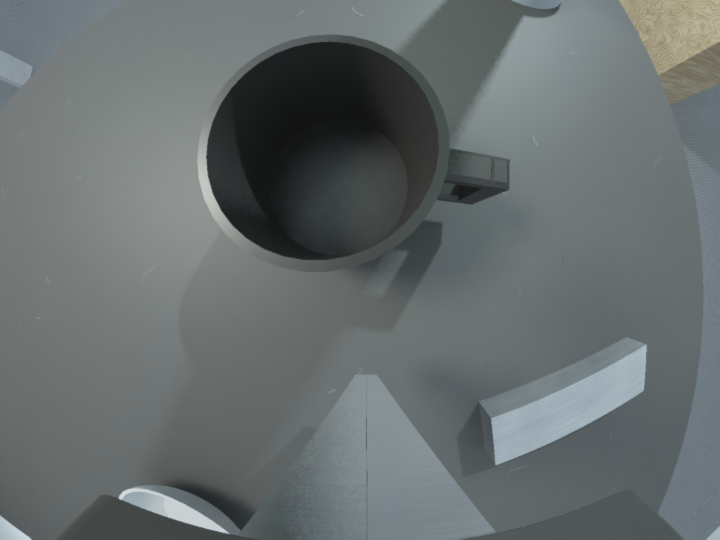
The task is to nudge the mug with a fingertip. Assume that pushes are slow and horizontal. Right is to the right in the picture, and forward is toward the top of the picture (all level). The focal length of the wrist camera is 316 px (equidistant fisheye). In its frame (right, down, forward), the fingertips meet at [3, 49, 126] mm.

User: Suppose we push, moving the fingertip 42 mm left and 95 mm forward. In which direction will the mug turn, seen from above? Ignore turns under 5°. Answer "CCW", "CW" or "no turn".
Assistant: CW
